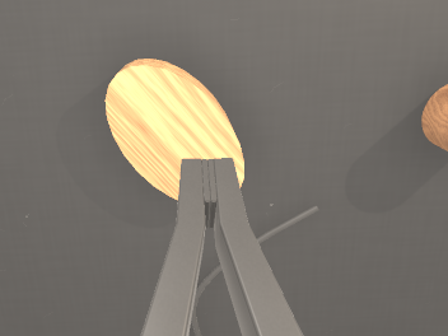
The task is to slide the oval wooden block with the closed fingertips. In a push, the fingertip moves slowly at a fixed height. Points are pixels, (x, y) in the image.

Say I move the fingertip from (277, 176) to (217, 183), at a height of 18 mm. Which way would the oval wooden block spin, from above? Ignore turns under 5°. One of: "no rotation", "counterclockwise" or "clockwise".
clockwise

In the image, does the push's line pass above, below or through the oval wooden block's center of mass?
Below it

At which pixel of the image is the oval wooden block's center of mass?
(177, 132)

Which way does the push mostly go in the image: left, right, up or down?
left
